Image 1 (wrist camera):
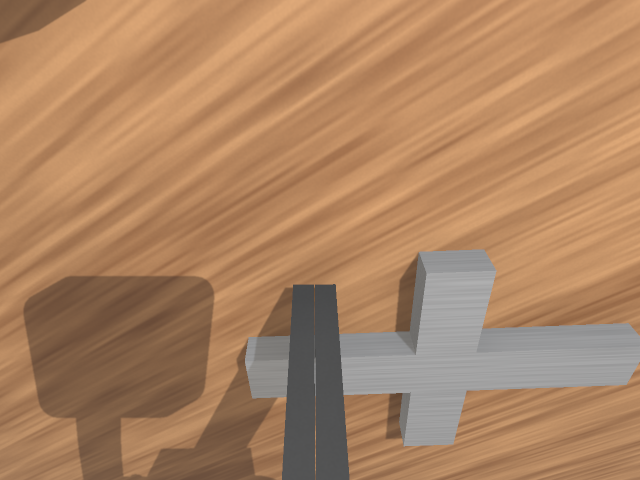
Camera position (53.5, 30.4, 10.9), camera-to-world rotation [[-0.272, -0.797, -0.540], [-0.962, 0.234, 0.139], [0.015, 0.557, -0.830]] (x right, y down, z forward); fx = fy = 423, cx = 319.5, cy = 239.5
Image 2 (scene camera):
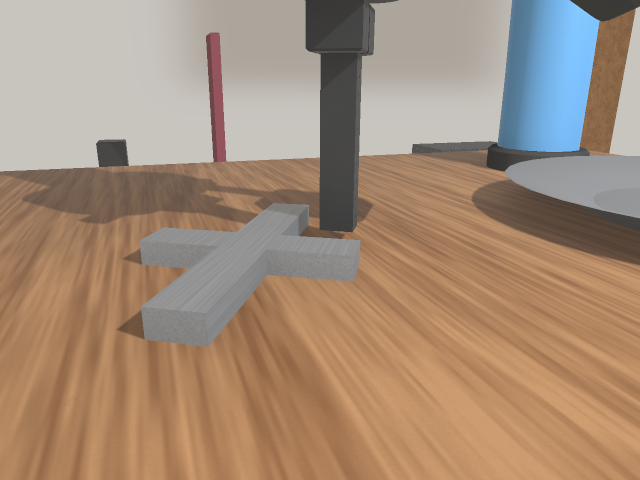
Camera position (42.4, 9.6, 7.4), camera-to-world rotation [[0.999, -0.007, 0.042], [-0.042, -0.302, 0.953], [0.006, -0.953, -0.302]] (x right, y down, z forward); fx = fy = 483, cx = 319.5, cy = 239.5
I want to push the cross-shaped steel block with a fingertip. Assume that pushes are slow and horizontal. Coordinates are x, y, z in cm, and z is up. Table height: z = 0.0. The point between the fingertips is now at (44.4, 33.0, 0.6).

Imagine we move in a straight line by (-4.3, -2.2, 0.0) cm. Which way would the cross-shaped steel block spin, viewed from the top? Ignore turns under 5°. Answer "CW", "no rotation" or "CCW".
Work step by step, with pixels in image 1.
The push goes from (314, 304) to (403, 373).
In image 1, it goes mostly right.
The center of mass is at (438, 361).
The push's line passes below the center of mass.
Pushing right, below the center of mass, turns it counterclockwise.
Answer: CCW

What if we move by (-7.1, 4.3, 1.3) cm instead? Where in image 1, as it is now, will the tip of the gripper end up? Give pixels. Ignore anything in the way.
(262, 473)

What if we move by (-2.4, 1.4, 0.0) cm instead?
(296, 360)

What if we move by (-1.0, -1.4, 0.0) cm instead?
(364, 316)

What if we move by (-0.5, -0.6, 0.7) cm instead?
(336, 327)

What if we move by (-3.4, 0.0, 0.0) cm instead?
(340, 369)
